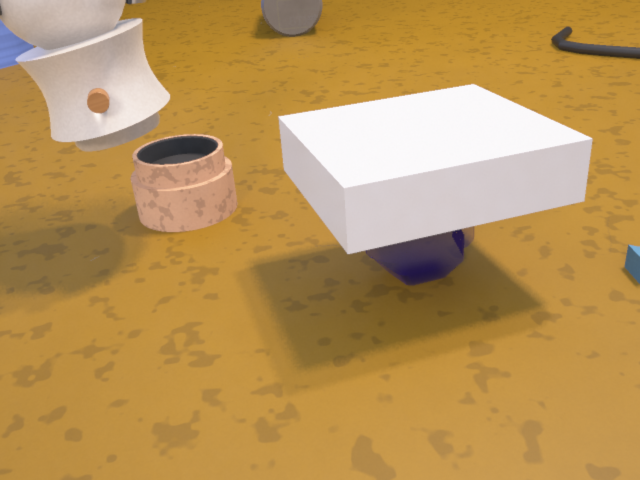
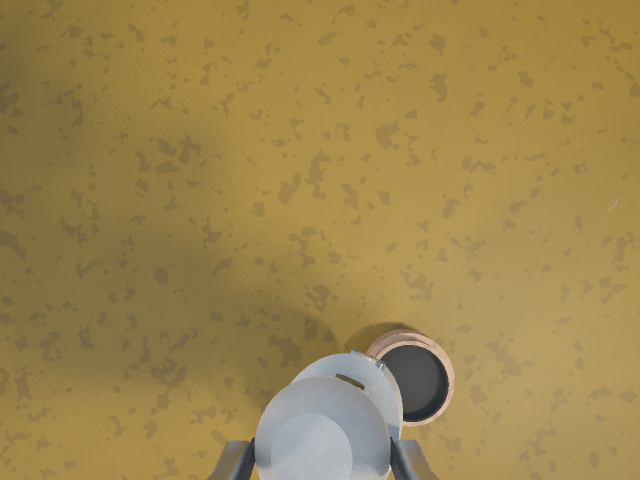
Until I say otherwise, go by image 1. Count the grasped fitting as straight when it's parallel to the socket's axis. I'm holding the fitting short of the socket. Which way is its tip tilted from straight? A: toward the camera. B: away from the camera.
A
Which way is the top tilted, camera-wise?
Away from the camera.
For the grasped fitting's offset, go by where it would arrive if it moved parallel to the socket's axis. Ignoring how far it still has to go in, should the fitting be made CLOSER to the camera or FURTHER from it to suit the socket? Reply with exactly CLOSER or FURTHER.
FURTHER
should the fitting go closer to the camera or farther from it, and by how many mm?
farther from the camera, 17.6 mm
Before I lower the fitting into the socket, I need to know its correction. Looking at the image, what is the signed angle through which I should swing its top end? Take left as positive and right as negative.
-9.7°
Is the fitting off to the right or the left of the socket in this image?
The left
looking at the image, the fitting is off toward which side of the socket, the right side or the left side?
the left side
